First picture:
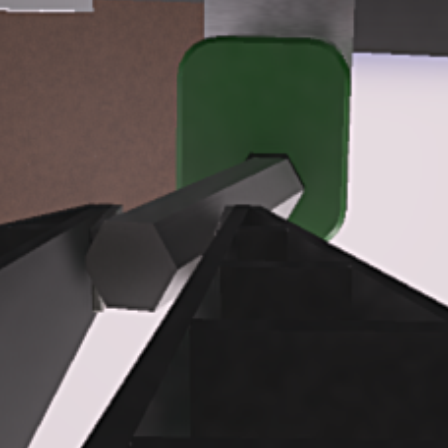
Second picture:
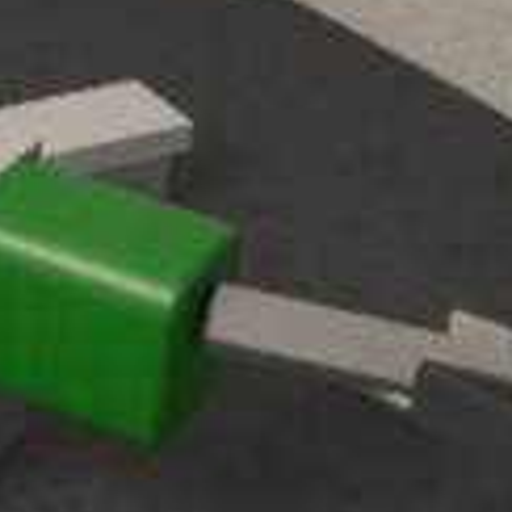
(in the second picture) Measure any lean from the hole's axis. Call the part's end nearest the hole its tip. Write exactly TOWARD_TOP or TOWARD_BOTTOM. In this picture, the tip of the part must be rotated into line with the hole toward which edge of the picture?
TOWARD_TOP

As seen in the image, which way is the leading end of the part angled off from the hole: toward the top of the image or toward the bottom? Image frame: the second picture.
bottom

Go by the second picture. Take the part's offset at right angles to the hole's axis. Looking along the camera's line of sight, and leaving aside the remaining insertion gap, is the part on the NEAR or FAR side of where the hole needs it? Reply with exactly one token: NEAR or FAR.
NEAR

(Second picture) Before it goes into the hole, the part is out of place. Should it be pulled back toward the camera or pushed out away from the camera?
Pushed out

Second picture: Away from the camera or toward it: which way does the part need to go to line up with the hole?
away

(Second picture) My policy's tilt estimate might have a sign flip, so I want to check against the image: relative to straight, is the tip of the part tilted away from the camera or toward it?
The tip is tilted toward the camera.
